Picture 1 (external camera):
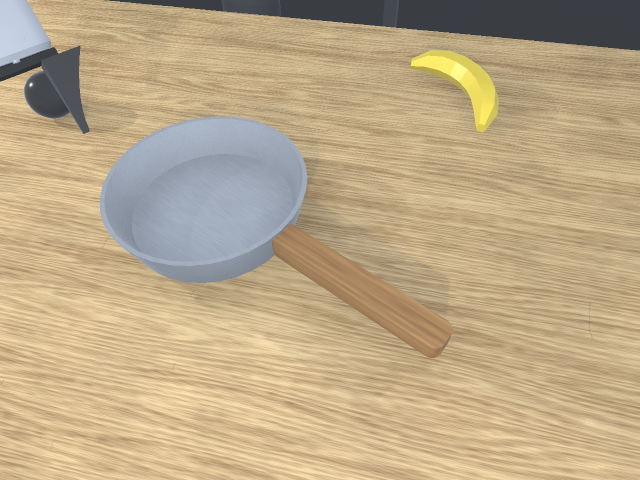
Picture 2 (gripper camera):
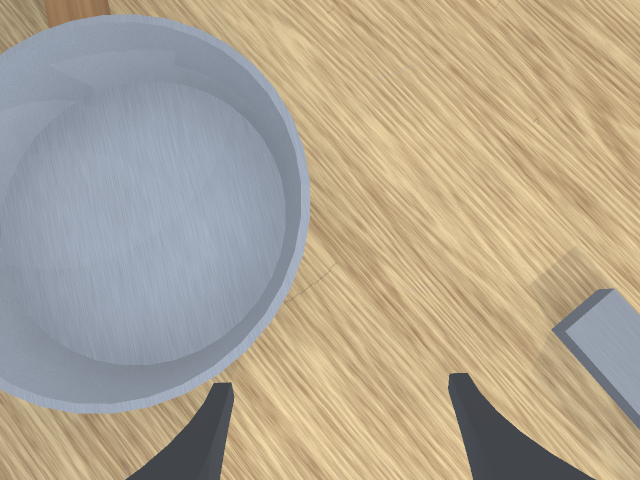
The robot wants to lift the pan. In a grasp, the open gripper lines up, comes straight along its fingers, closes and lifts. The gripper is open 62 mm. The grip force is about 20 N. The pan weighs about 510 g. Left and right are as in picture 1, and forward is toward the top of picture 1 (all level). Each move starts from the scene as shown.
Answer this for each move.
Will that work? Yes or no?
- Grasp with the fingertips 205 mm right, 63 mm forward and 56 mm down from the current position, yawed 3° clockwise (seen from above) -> No
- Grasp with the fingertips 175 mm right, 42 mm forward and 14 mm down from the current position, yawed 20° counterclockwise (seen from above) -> No
